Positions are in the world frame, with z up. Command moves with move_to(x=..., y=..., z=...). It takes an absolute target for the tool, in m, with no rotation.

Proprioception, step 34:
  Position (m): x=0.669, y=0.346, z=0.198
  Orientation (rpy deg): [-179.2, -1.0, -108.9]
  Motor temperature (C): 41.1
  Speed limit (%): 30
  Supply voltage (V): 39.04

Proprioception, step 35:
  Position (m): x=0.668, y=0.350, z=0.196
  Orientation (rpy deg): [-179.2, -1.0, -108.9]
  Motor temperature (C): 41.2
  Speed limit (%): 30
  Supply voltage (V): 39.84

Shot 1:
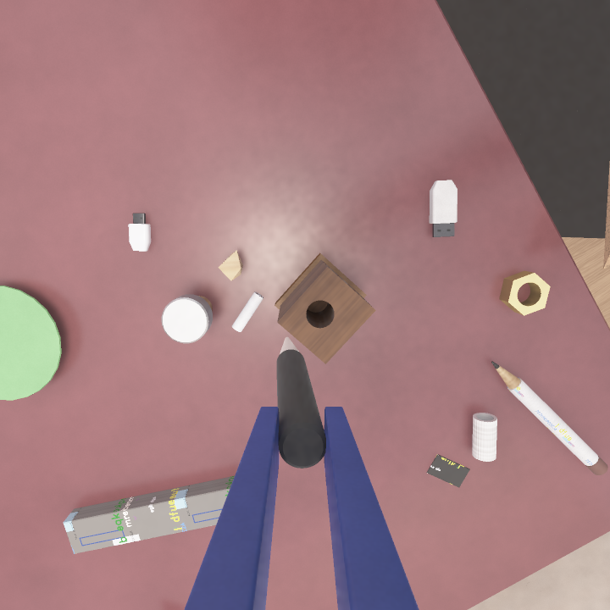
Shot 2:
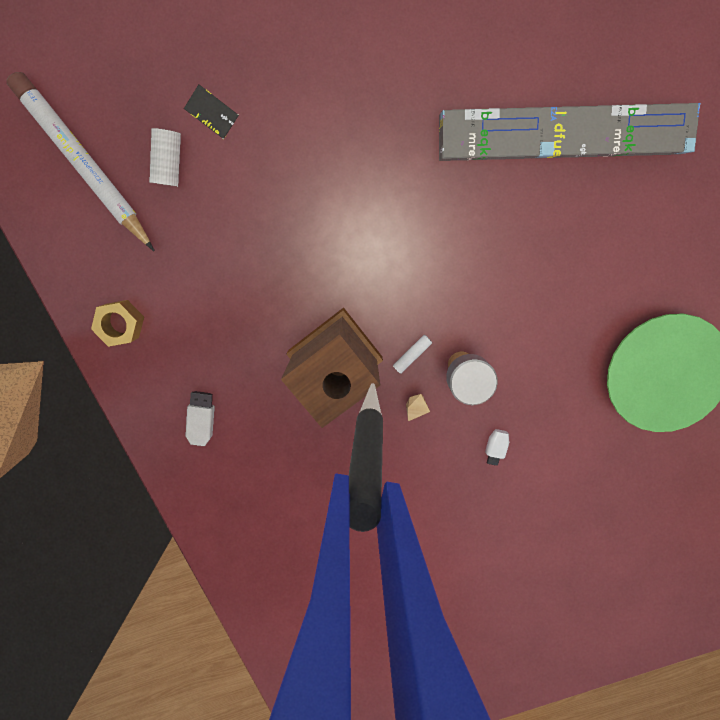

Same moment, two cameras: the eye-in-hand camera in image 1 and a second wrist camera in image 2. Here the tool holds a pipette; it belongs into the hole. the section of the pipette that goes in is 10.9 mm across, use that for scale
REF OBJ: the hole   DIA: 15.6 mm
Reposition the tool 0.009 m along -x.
move_to(x=0.659, y=0.350, z=0.196)
